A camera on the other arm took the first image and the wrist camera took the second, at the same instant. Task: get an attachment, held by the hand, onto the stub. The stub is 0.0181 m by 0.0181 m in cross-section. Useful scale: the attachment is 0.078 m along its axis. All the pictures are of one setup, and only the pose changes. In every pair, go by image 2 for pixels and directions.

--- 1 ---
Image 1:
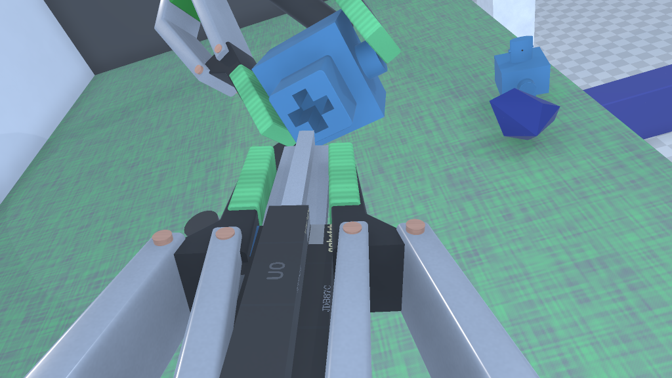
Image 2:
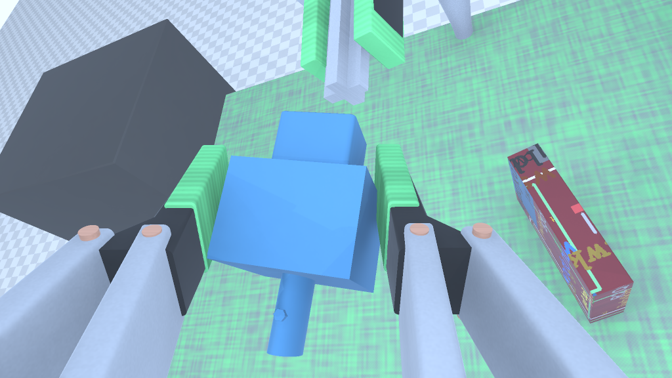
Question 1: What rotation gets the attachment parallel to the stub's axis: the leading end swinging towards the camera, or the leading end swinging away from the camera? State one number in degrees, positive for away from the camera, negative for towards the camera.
2
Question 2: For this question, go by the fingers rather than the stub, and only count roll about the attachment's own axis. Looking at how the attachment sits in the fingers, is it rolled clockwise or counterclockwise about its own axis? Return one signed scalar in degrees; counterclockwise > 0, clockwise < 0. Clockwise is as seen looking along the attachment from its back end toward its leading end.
13
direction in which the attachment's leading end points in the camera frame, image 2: [0.16, -0.95, 0.27]

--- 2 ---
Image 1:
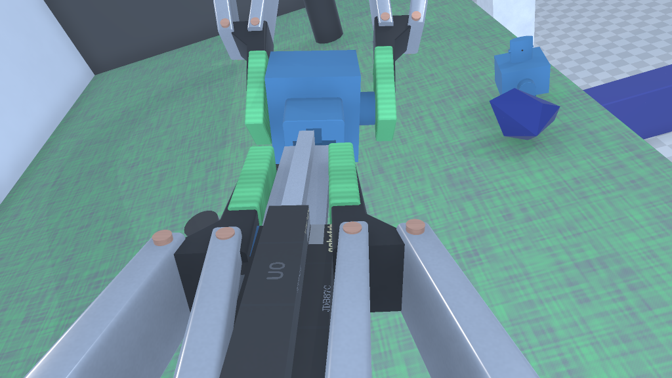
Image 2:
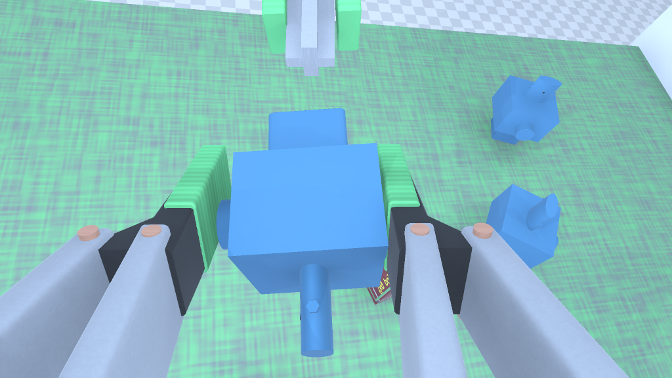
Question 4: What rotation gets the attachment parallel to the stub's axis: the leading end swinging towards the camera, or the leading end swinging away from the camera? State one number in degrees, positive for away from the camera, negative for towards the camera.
-8
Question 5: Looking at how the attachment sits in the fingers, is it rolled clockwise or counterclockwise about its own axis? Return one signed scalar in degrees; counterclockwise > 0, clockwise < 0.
2
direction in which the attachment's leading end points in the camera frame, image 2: [-0.06, -0.90, 0.44]

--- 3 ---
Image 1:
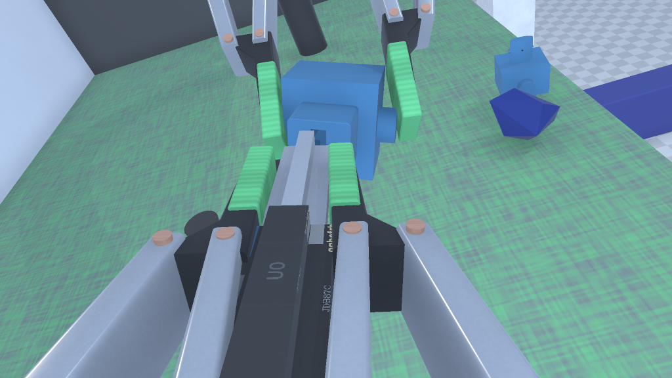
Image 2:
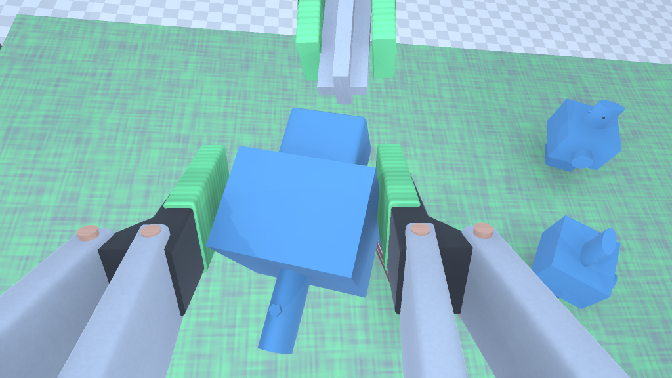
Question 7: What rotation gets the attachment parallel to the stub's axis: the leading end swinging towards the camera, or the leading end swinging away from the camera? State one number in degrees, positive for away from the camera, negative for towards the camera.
2
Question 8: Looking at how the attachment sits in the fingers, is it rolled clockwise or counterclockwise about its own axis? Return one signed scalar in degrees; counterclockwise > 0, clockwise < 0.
9
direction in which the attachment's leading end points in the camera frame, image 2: [0.23, -0.92, 0.31]
